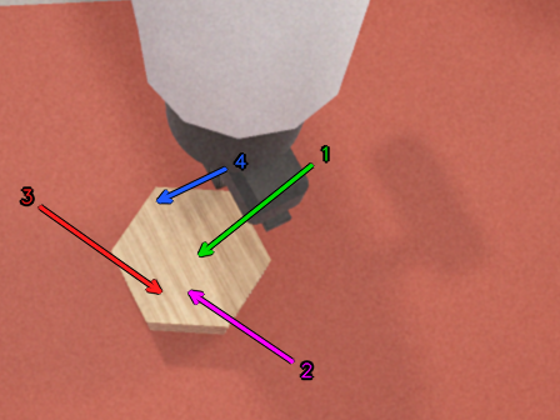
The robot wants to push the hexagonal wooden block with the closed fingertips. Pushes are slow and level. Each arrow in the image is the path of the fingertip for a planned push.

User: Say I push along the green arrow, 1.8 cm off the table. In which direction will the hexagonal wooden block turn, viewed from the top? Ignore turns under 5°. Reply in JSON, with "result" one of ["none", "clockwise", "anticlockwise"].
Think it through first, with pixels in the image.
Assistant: The push goes from [311, 165] to [200, 254].
In the image, it goes mostly left.
The center of mass is at [190, 263].
The push's line passes through the center of mass.
Pushing left, through the center of mass, slides it with almost no turn.
Answer: {"result": "none"}
